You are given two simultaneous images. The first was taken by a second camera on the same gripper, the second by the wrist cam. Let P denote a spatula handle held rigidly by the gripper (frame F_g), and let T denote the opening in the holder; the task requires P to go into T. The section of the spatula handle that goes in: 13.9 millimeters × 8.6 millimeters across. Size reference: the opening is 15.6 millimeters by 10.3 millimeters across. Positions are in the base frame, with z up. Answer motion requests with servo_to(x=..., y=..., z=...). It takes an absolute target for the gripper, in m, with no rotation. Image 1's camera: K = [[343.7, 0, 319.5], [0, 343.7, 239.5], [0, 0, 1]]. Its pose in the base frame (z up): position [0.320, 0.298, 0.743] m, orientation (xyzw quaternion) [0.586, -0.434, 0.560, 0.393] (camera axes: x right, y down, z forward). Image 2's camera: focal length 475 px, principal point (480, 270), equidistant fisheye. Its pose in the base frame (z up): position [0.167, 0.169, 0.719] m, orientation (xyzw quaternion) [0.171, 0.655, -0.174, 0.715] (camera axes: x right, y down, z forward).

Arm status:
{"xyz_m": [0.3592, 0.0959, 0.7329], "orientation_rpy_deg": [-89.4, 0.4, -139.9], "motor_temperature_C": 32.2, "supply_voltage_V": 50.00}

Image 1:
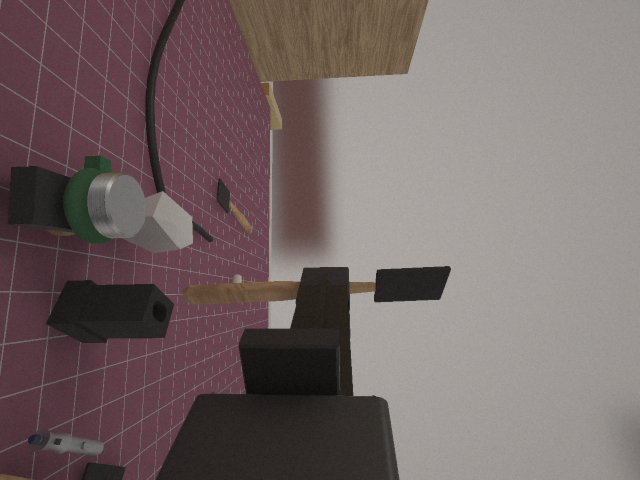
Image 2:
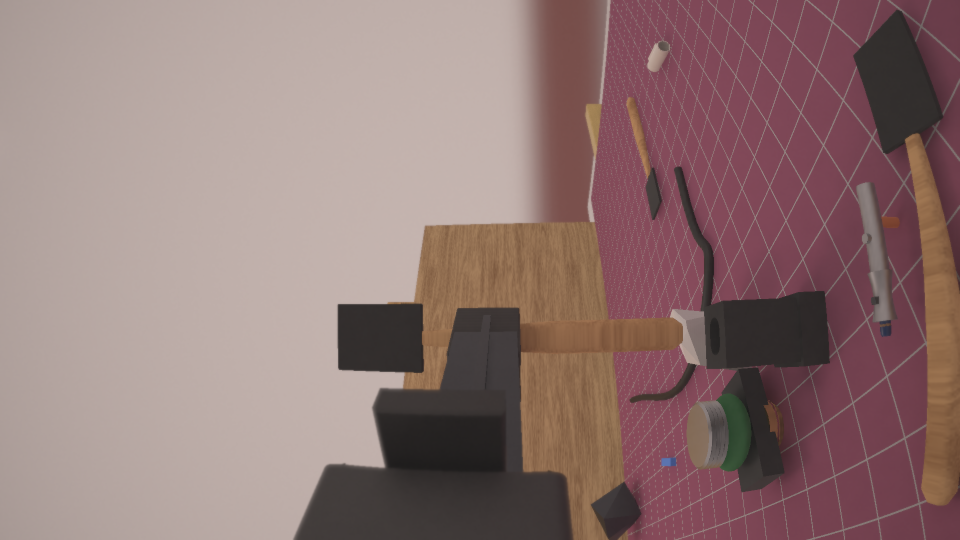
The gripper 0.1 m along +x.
servo_to(x=0.4592, y=0.0959, z=0.7329)
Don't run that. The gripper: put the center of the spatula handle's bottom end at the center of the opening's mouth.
servo_to(x=0.3491, y=0.1017, z=0.7218)
